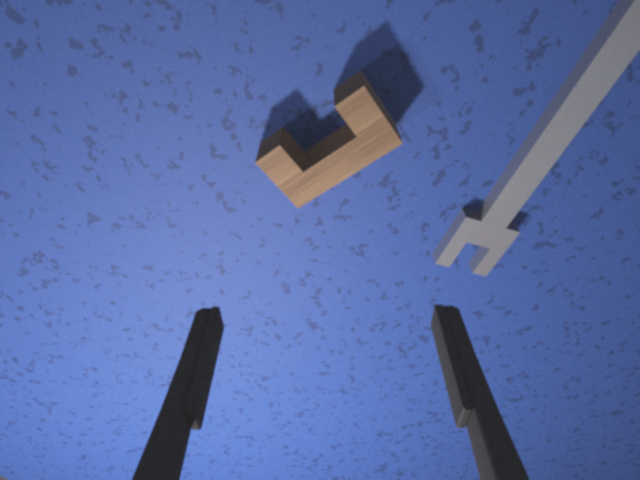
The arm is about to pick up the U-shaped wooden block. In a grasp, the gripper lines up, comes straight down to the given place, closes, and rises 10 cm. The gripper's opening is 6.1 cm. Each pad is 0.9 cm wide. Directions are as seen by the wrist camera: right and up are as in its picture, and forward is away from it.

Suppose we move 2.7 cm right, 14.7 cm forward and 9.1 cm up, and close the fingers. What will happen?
It's held firmly, and lifts cleanly.
